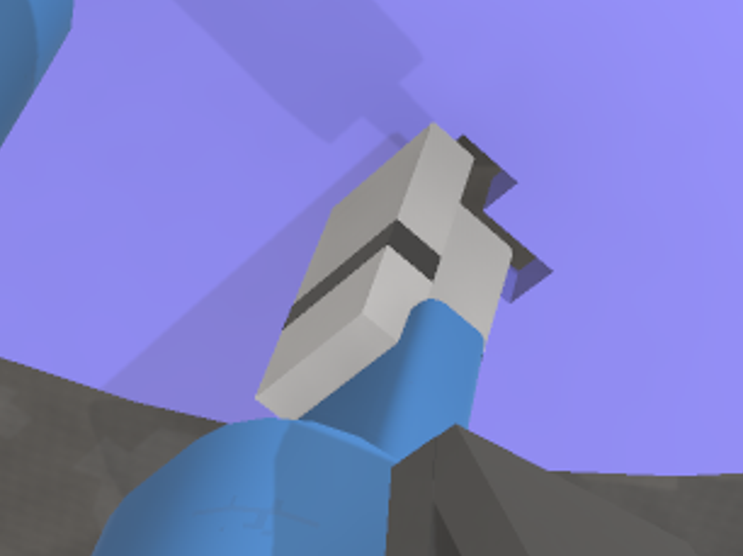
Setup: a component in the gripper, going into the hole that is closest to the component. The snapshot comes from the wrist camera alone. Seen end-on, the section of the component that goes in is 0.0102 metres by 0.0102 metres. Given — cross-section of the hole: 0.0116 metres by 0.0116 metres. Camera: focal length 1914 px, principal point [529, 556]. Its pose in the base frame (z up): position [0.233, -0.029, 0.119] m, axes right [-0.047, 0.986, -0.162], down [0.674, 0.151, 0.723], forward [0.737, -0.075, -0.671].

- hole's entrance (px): [470, 236]
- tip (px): [441, 212]
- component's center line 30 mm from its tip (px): [329, 539]
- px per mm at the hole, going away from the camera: 11.5
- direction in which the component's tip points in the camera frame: [0.17, -0.72, 0.68]
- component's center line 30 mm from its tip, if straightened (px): [335, 543]
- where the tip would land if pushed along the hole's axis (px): [452, 179]
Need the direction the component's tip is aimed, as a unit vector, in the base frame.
[0.01, 0.01, -1.00]
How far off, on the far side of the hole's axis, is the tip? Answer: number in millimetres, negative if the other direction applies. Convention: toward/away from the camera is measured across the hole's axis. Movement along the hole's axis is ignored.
-4
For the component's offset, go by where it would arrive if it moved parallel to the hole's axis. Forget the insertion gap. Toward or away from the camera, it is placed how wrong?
Too much toward the camera
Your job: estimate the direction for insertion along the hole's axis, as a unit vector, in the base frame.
[0.00, 0.00, -1.00]
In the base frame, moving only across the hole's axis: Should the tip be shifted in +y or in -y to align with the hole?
+y
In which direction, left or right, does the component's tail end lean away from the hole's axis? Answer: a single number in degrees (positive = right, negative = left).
-1
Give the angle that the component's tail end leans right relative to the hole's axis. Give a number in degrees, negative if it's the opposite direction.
-1
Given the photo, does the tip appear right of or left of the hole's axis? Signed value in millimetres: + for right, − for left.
-2
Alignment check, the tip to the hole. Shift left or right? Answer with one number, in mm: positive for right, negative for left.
+2
